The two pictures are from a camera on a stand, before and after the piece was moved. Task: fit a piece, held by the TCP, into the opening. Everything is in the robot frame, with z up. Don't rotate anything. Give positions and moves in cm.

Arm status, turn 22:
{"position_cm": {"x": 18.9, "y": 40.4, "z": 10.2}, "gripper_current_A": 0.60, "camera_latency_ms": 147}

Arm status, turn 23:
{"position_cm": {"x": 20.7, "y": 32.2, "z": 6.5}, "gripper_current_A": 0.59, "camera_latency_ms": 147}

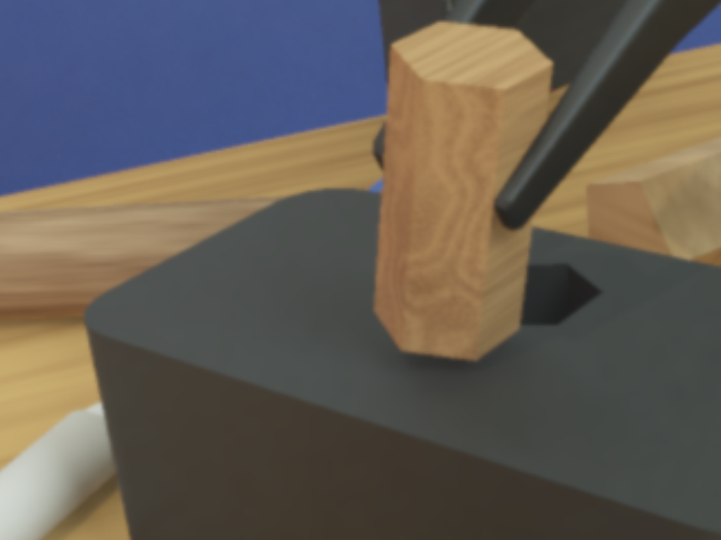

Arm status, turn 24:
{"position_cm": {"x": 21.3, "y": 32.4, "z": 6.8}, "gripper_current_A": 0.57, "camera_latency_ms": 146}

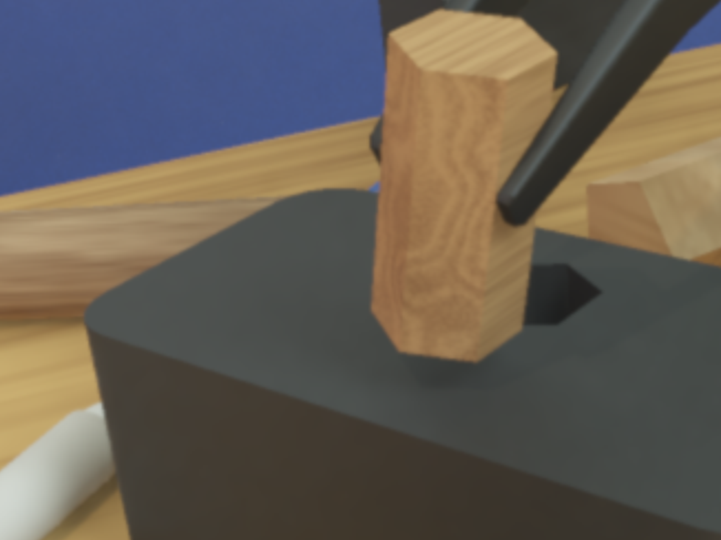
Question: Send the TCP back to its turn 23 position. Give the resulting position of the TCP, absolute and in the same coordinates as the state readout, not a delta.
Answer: {"x": 20.7, "y": 32.2, "z": 6.5}
